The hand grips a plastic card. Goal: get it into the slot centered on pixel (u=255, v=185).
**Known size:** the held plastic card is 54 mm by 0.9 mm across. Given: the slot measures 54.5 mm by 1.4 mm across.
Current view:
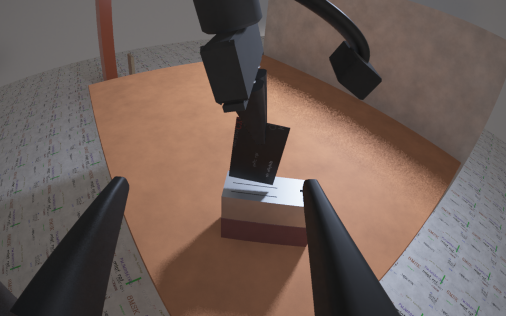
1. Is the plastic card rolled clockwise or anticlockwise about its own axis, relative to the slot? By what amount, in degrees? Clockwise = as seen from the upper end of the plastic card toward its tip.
2 degrees clockwise

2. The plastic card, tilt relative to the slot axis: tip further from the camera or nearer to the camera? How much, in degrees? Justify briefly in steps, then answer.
Tip at [250, 180]
50 mm back along its center line: [257, 149]
If it were straight, that would be at [254, 146]
The difference has a component of 2.4 px nearer to the camera
At about 0.53 px/mm, that's 2.4 / 0.53 = 4.5 mm
Its upper end leans asin(4.5 / 50) = 5° that way, so its tip points further from the camera
Answer: 5 degrees further

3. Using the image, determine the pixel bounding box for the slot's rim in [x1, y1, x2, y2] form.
[233, 182, 276, 188]

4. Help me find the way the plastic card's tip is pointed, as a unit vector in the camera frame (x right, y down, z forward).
[-0.15, 0.72, 0.67]

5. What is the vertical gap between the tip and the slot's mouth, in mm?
7.1

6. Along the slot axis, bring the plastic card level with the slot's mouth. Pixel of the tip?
[250, 184]
